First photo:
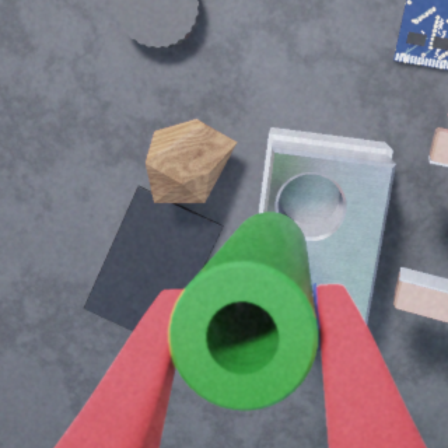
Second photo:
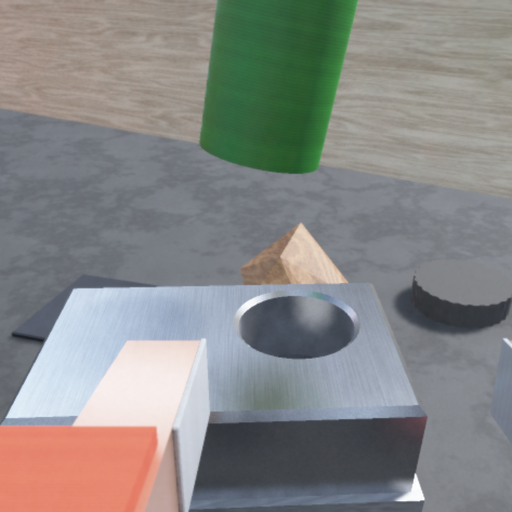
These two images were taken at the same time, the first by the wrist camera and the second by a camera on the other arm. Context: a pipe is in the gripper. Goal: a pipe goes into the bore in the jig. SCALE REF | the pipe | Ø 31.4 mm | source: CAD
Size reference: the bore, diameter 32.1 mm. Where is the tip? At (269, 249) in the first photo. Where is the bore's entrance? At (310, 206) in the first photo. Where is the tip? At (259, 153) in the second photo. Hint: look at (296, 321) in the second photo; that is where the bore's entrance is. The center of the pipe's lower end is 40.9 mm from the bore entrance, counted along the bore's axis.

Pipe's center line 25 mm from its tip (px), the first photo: (266, 259)
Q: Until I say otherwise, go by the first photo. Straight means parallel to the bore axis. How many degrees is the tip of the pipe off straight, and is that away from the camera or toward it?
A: 11.3°, away from the camera
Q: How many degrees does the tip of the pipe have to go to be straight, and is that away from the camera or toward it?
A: 11.3°, toward the camera
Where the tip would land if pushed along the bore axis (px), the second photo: (261, 290)
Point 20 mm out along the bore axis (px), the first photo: (312, 219)
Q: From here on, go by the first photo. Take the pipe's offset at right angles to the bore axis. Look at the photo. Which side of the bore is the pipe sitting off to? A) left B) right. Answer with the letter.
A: A
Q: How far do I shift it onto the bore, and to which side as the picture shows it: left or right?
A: 18.6 mm to the right
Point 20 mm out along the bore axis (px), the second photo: (298, 255)
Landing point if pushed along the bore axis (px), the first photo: (272, 220)
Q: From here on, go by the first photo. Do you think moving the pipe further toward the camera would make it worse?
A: No
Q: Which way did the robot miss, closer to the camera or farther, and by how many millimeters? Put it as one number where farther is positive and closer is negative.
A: +6.7 mm
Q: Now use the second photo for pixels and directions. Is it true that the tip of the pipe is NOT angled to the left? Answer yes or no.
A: no
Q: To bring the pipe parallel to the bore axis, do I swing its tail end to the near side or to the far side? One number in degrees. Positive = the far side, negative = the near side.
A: -2.7
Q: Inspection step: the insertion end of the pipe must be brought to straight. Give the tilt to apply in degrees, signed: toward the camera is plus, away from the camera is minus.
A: -2.7°
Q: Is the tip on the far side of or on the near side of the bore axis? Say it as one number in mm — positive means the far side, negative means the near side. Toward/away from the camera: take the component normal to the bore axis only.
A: 16.9
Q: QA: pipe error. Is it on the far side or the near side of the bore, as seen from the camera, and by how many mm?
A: Far side, 16.9 mm
